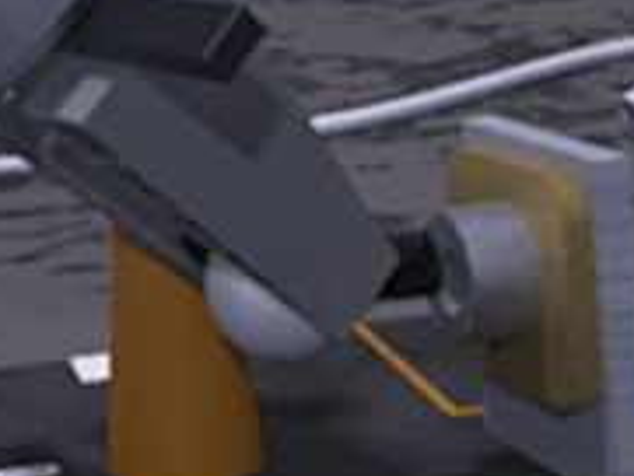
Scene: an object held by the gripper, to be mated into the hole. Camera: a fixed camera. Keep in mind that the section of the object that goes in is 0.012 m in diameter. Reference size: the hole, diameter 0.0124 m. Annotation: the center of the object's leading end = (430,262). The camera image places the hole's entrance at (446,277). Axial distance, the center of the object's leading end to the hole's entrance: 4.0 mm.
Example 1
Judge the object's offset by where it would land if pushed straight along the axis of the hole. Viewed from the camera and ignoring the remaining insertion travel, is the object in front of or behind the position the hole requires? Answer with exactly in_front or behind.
in_front
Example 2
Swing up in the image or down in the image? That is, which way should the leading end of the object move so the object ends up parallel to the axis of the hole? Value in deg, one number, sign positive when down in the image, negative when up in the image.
-1.5
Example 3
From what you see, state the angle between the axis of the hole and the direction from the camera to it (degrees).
66.3°
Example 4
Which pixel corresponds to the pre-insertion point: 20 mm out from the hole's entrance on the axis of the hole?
(343,294)
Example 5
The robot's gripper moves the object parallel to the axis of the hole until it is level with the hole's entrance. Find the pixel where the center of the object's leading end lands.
(451,259)
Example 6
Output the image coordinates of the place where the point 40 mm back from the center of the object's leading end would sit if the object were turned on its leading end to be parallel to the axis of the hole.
(218,296)
